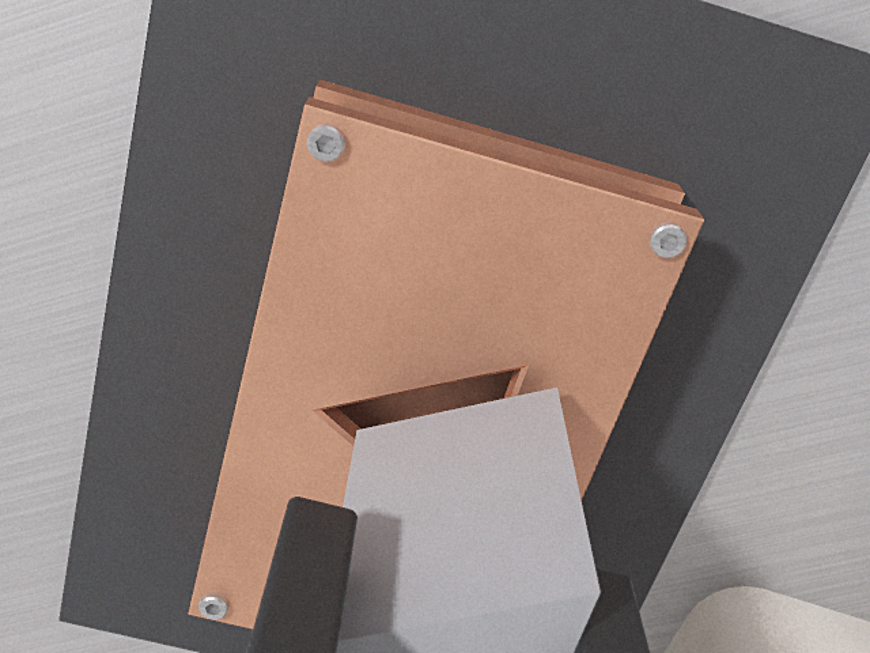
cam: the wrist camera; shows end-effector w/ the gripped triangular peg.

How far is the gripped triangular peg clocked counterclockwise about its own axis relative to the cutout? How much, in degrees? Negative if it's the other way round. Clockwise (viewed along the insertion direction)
1
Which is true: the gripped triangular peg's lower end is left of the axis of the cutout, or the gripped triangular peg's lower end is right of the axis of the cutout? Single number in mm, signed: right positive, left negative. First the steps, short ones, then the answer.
Leading end at [469, 458], cutout at [434, 441]
Gap along the axis ≈ 5.2 mm
Pushed straight in, it lands at [469, 444]
Its miss has a component of 35.0 px right
Scale that way ≈ 4.7 px/mm
Offset = 35.0 / 4.7 = 7.4 mm
Answer: 7.4
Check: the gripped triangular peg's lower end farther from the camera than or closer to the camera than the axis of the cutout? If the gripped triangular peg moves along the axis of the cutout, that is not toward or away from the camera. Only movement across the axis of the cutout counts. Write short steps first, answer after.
Leading end at [469, 458], cutout at [434, 441]
Gap along the axis ≈ 5.2 mm
Pushed straight in, it lands at [469, 444]
Its miss has a component of 3.2 px farther from the camera
Scale that way ≈ 3.99 px/mm
Offset = 3.2 / 3.99 = 0.8 mm
Answer: Farther
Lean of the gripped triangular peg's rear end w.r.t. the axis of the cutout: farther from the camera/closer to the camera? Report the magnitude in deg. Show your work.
Leading end at [469, 458]
50 mm back along its center line: [474, 628]
If it were straight, that would be at [476, 633]
The difference has a component of 4.5 px closer to the camera
At about 4.78 px/mm, that's 4.5 / 4.78 = 0.9 mm
Its rear end leans asin(0.9 / 50) = 1° that way, so its leading end points farther from the camera
Answer: Closer, 1 degree
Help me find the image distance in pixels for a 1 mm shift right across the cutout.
4.7
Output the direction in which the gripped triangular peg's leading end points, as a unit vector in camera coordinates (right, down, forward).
[0.03, -0.42, 0.91]
